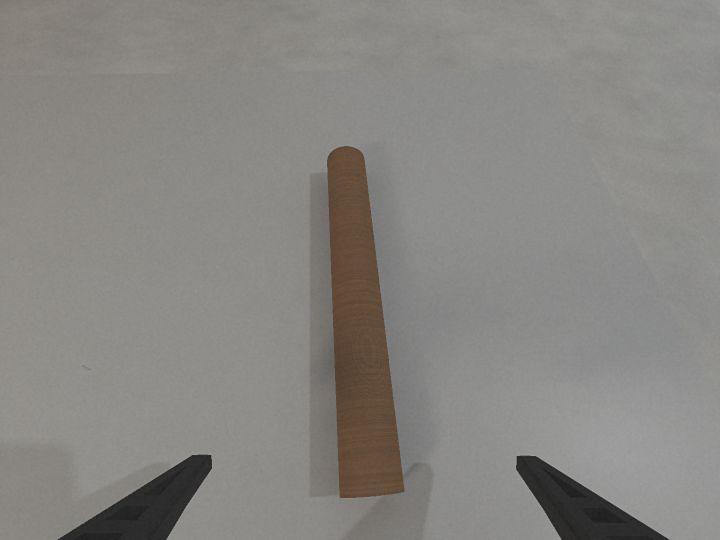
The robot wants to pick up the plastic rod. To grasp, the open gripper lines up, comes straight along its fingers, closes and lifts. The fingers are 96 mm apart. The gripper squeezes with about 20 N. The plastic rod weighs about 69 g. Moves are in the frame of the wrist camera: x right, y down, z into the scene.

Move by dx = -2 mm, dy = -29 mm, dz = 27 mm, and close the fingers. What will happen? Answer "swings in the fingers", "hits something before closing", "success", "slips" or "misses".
misses

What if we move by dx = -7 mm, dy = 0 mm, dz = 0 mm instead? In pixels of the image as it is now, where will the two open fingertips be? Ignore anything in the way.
(189, 461) and (492, 462)

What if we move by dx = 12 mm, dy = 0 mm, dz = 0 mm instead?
(249, 461) and (554, 462)

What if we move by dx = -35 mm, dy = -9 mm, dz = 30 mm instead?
(157, 396) and (394, 397)

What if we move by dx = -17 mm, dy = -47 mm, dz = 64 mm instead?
(233, 296) and (422, 296)

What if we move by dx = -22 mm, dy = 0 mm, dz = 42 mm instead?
(204, 406) and (422, 406)

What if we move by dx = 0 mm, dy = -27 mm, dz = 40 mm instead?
(252, 347) and (473, 348)

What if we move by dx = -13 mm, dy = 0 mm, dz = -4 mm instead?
(163, 468) and (478, 469)
